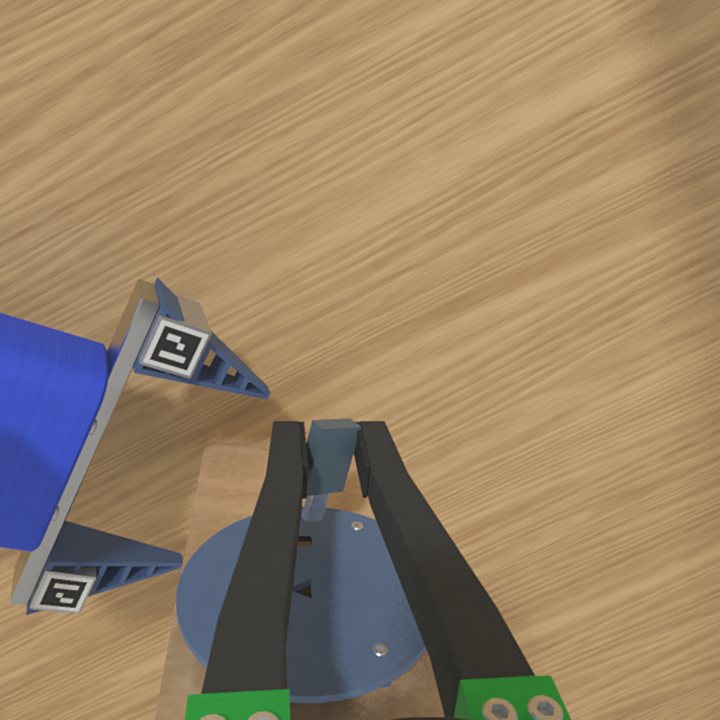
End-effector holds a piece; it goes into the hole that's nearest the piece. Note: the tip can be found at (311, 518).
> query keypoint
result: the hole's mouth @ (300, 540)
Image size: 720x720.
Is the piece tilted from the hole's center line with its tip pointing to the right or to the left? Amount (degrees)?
Left, 11°
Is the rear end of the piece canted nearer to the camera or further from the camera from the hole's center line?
Further
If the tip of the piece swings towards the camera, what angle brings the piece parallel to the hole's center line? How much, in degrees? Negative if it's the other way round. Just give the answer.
-5
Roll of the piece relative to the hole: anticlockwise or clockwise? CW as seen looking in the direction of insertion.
Anticlockwise
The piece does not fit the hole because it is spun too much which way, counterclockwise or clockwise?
counterclockwise
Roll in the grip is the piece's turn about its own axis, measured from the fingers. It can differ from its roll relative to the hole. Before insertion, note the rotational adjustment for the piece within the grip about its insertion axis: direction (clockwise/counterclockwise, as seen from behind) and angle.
Clockwise, 28°
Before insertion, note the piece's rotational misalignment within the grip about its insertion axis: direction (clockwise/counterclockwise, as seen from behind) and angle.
Counterclockwise, 28°
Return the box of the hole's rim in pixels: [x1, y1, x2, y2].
[289, 535, 312, 545]
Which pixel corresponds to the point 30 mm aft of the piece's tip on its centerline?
(333, 435)
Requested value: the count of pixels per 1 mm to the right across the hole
3.1
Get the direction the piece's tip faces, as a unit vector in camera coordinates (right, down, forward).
[-0.25, 0.92, 0.29]
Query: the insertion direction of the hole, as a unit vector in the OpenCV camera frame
[-0.07, 0.92, 0.39]
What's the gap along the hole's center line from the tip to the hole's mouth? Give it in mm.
8.9 mm
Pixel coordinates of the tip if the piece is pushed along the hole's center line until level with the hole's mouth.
(310, 540)
